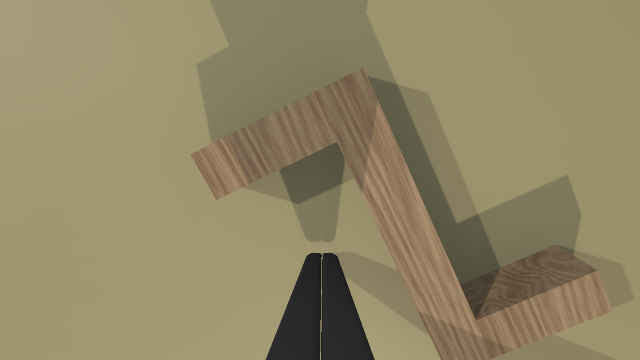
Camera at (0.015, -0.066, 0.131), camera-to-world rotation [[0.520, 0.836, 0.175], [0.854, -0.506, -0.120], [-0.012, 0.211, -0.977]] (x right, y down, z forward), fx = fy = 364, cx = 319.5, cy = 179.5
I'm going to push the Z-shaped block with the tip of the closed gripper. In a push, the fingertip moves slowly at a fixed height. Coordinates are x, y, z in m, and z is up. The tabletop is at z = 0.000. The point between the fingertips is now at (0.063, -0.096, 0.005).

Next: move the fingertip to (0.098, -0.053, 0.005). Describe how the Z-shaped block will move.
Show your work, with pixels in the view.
The push goes from (322, 257) to (468, 276).
In the view, it goes mostly right.
The center of mass is at (402, 224). Projected to the push's height, it's at (399, 219).
The push's line passes below the center of mass.
Pushing right, below the center of mass, turns it counterclockwise.
Answer: It slides, and turns counterclockwise by about 20° (seen from above).

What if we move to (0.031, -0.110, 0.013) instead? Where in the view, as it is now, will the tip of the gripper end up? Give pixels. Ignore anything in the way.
(237, 214)

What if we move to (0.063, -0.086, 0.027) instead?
(347, 271)

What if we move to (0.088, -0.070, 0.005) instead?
(416, 277)
